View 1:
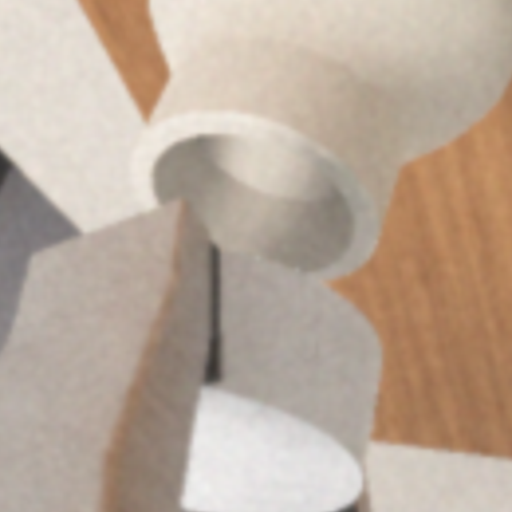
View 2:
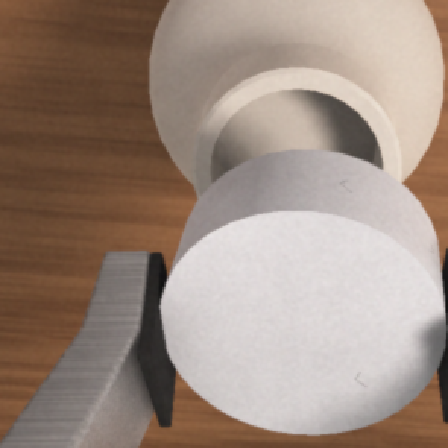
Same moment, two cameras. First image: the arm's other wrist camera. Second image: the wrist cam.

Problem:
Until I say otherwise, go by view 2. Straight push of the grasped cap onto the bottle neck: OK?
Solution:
No. Swing the grasped cap's rear end 5° to the right and 5° toward the viewer, pivoting on its leading end. Move the grasped cap 2.2 mm to the left and 6.1 mm toward the viewer. Then guide it straight on.
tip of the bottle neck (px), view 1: (250, 208)
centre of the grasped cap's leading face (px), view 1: (224, 335)
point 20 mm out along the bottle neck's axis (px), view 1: (212, 304)
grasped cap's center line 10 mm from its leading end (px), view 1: (210, 395)
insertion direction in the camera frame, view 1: [0.32, -0.85, 0.41]
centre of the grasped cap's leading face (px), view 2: (309, 265)
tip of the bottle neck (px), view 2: (296, 174)
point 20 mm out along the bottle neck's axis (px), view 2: (296, 217)
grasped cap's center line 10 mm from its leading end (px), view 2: (306, 298)
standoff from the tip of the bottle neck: 27.4 mm
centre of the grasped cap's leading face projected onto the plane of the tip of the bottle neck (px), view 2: (307, 201)
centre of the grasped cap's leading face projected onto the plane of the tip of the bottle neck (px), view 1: (278, 197)
